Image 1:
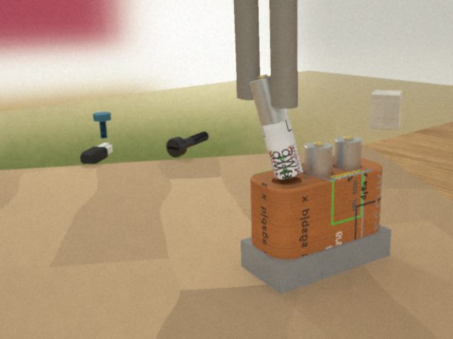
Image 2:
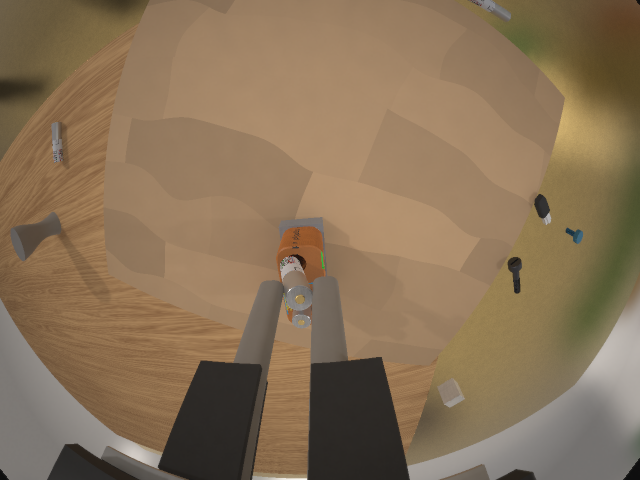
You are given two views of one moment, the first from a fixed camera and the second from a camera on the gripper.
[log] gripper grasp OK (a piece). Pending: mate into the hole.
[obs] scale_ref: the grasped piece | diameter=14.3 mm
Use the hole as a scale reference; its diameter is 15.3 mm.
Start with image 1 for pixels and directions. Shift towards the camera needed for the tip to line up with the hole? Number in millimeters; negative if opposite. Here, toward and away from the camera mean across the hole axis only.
-3.1

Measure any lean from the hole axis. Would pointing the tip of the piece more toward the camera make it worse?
Yes

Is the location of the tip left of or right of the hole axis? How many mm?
right, 1.3 mm

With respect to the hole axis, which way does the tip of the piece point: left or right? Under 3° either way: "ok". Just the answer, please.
right
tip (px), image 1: (289, 175)
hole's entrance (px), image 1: (286, 180)
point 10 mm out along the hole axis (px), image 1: (286, 161)
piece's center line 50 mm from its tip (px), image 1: (263, 77)
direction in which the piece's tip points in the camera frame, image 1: [0.28, 0.95, 0.17]
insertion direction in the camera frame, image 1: [0.03, 0.96, 0.28]
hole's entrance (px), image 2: (295, 263)
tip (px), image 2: (290, 265)
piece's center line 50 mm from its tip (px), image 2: (299, 298)
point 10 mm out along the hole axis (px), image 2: (294, 271)
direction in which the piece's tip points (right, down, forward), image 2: [-0.20, -0.20, 0.96]
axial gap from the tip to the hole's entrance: 3.8 mm
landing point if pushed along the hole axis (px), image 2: (290, 263)
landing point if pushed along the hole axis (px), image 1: (289, 182)
